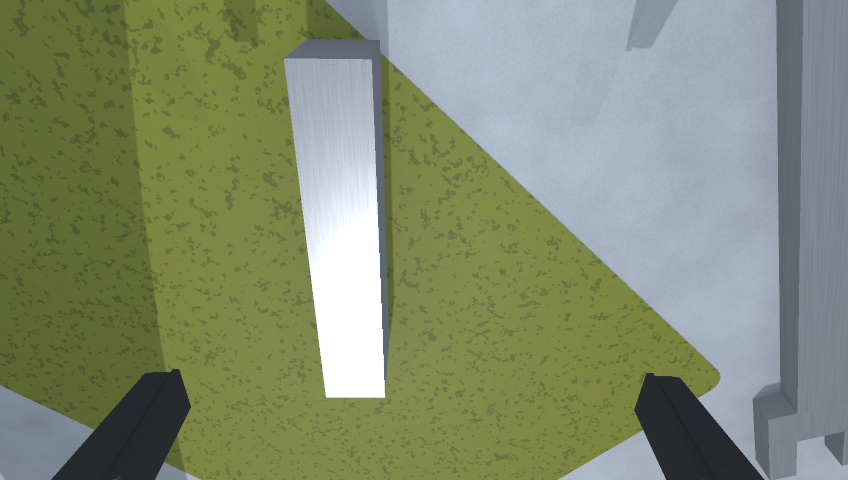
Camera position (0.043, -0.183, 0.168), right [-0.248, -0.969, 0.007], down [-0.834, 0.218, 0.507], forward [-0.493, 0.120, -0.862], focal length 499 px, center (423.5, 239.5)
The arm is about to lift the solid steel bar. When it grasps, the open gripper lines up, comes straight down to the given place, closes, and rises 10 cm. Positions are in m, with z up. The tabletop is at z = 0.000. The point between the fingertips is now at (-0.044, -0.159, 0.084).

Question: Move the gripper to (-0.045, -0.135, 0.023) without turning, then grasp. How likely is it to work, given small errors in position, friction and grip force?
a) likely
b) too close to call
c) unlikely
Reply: a
